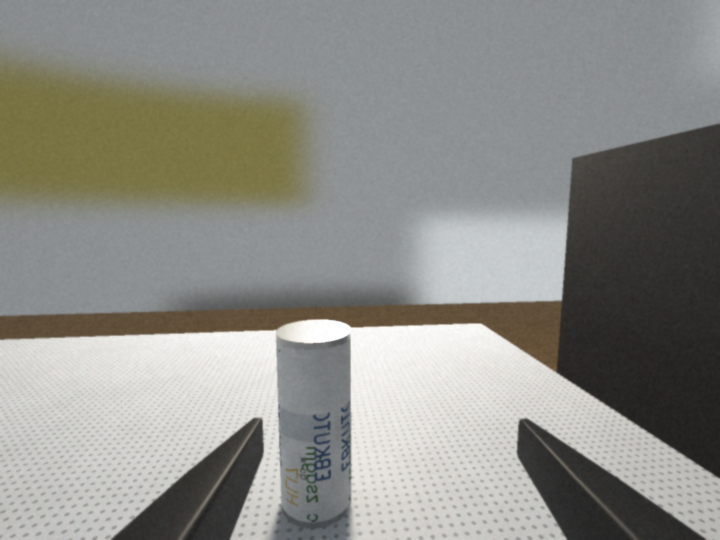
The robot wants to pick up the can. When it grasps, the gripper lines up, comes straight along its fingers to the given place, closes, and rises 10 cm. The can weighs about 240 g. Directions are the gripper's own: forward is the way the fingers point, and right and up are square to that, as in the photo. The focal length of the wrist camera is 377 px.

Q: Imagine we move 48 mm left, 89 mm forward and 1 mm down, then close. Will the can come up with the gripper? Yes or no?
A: No
